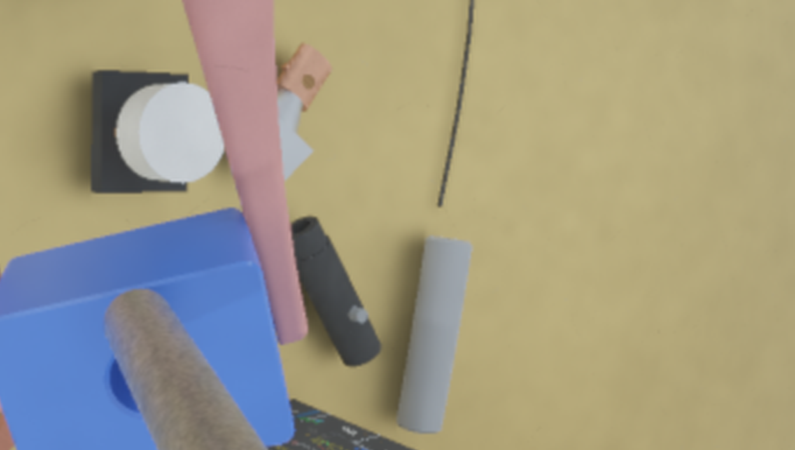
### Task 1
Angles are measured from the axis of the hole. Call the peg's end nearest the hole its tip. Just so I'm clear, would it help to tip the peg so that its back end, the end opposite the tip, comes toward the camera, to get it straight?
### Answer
No
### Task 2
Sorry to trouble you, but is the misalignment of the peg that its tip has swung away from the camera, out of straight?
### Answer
Yes
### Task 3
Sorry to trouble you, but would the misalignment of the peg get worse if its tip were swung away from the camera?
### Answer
Yes
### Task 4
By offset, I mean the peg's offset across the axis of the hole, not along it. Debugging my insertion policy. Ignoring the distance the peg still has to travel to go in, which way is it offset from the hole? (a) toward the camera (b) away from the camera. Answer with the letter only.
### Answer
a
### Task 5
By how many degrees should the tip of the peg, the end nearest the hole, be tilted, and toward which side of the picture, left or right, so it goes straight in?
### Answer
12° to the right
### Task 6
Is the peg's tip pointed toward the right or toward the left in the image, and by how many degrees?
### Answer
Toward the left, 12°
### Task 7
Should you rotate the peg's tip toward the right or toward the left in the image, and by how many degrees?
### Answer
Toward the right, 12°
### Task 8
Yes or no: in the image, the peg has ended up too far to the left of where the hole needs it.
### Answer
Yes
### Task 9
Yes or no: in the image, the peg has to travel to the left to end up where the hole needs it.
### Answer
No
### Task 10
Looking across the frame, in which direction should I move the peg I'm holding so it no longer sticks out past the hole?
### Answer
To the right.
